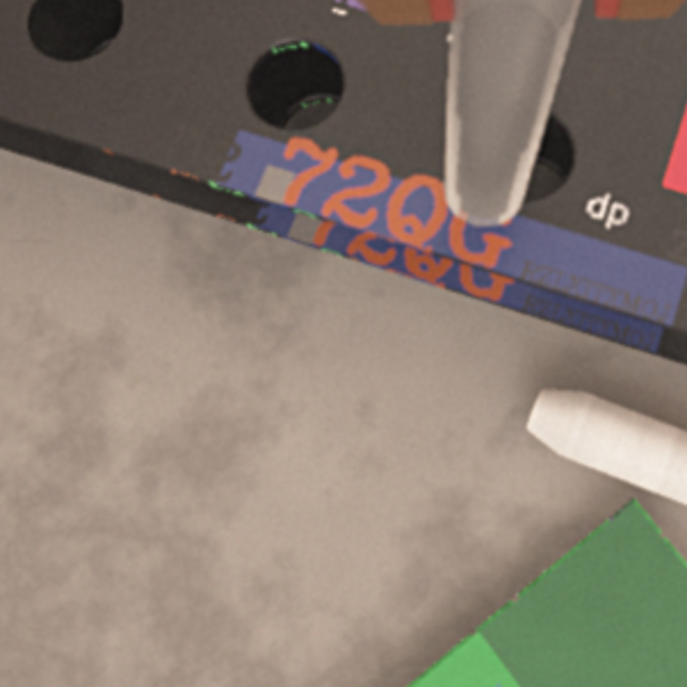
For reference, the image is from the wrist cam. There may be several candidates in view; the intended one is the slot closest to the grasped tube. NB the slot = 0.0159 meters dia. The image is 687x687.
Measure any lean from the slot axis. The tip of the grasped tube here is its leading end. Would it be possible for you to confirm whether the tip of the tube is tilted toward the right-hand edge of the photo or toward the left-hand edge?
It is tilted toward the left-hand edge.

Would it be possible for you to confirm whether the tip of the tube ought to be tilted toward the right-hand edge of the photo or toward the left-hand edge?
It ought to be tilted toward the right-hand edge.

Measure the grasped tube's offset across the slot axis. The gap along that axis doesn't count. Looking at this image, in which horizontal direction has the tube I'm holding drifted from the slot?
To the left.

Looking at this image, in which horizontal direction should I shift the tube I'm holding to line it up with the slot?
To the right.

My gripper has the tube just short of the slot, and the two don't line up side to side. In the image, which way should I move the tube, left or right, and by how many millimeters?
Right, 7 mm

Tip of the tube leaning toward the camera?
No

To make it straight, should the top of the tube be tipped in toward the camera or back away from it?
It should be tipped 2 degrees back away from the camera.

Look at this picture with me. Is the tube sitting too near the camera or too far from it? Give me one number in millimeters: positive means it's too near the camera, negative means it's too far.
+8 mm

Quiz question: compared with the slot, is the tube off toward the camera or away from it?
Toward it
